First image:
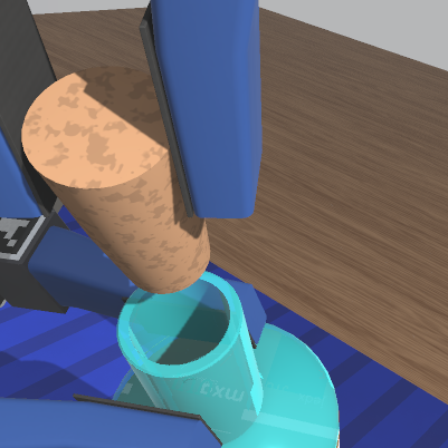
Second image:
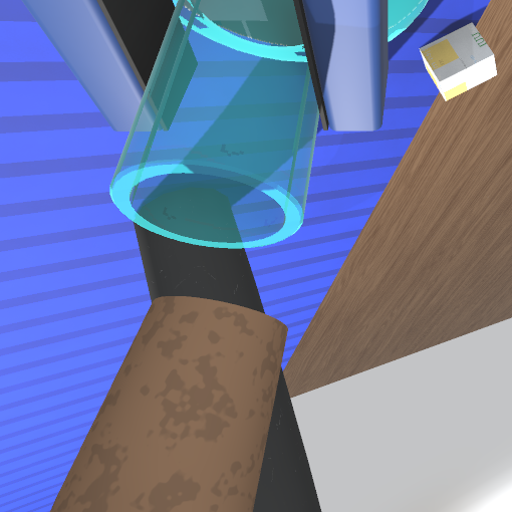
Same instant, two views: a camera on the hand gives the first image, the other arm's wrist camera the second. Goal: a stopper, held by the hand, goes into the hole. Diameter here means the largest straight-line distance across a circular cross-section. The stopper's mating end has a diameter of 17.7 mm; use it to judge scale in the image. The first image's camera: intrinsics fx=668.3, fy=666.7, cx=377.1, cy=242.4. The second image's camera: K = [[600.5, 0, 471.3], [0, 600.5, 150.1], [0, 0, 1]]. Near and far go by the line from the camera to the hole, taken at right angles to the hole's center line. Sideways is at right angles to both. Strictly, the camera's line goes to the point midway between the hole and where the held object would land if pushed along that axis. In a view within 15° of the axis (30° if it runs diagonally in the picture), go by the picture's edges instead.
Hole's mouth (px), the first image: (179, 319)

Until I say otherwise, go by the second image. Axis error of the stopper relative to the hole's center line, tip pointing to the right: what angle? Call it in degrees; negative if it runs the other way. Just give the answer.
6.1

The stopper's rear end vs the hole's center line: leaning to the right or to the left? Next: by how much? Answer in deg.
Left, 6.1 deg
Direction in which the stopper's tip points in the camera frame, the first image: [-0.06, 0.45, 0.89]

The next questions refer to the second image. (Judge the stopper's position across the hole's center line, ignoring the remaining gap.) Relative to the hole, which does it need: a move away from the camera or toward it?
away
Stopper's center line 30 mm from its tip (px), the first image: (118, 158)
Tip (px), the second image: (222, 317)

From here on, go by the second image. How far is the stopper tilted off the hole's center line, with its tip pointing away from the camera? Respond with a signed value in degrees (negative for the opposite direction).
-5.9

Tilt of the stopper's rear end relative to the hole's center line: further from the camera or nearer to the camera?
Further
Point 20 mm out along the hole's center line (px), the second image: (169, 373)
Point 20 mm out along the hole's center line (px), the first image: (155, 260)
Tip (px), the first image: (167, 254)
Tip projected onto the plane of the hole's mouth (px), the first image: (183, 296)
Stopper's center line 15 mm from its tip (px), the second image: (172, 465)
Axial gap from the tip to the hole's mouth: 14.3 mm
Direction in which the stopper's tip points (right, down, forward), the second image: [0.12, -0.85, 0.51]
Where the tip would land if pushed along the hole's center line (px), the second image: (246, 206)
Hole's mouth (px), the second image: (210, 211)
